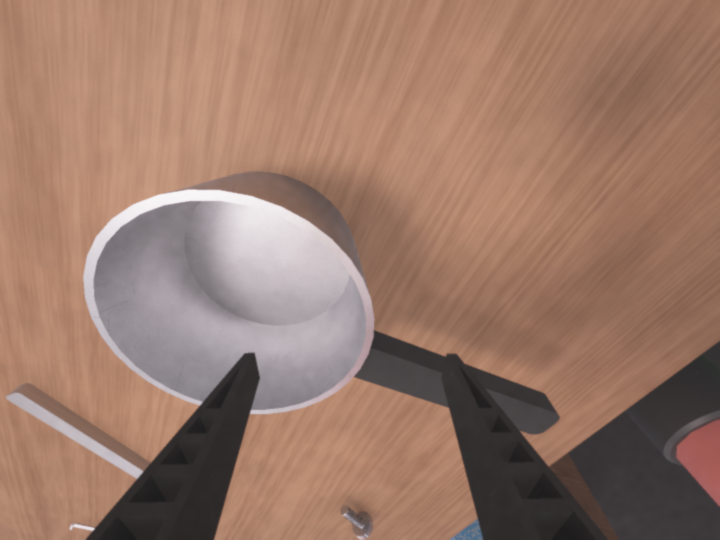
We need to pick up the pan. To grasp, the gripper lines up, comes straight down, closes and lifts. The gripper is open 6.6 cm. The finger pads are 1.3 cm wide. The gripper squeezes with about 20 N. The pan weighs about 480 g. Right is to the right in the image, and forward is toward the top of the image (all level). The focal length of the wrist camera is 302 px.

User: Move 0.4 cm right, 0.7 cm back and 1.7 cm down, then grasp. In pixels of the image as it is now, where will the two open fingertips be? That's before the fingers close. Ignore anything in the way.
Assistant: (282, 345) and (441, 346)

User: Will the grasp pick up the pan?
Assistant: No

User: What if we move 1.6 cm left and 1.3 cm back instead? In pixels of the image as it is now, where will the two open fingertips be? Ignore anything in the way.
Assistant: (219, 391) and (396, 391)

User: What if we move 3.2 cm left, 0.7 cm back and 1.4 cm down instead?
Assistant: (191, 353) and (355, 354)

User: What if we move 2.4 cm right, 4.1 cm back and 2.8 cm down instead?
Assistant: (334, 380) and (465, 380)

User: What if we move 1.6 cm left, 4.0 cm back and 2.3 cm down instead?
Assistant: (250, 387) and (386, 387)
